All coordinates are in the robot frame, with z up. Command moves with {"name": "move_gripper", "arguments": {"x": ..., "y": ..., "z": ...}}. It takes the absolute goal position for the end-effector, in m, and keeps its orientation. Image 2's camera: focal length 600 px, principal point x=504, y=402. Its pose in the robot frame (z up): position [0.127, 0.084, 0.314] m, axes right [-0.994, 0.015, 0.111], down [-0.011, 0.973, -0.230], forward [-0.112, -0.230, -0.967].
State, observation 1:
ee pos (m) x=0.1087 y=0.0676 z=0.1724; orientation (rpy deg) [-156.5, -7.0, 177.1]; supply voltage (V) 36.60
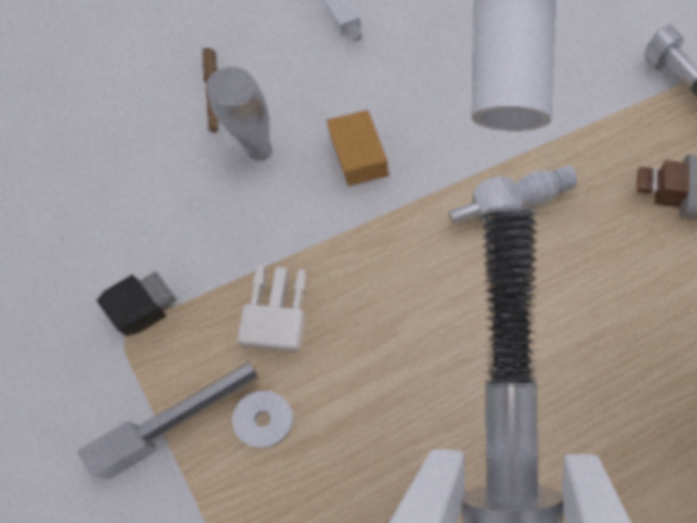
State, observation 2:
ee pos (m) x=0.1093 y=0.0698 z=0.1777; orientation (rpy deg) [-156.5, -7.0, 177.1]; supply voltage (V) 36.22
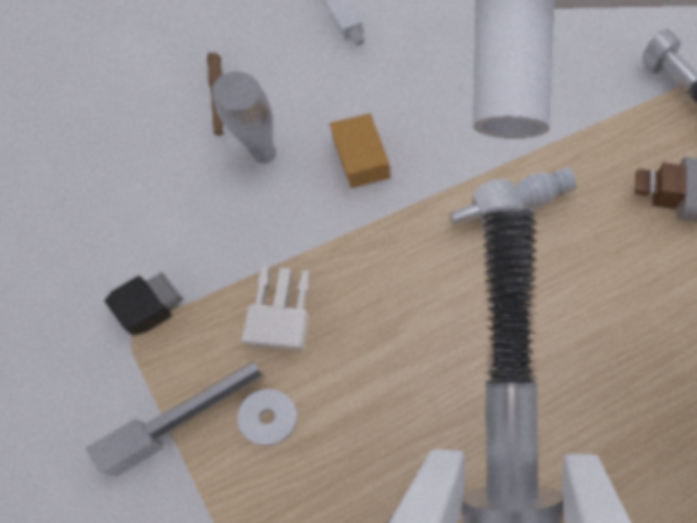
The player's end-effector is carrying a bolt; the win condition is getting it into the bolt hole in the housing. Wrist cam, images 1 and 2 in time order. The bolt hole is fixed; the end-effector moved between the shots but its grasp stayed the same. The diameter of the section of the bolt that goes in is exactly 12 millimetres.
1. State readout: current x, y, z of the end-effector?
x=0.1093 y=0.0698 z=0.1777
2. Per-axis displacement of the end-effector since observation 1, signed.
x=0.0006 y=0.0022 z=0.0053
